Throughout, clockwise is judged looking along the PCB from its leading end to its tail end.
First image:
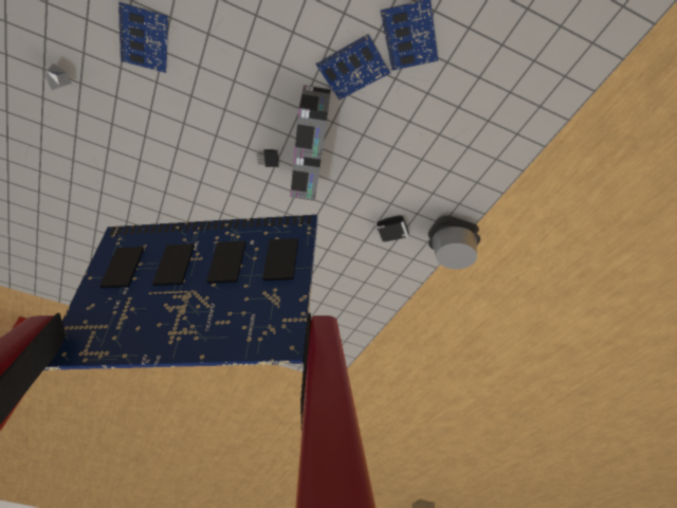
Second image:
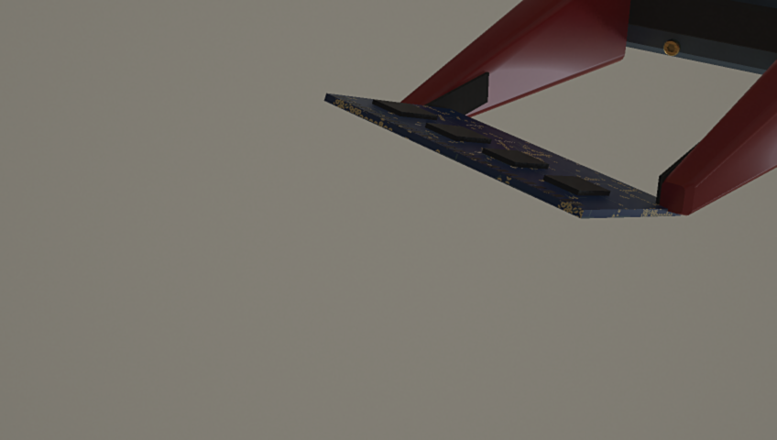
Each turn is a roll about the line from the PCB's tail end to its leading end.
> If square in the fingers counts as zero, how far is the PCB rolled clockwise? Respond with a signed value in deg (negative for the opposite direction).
+7
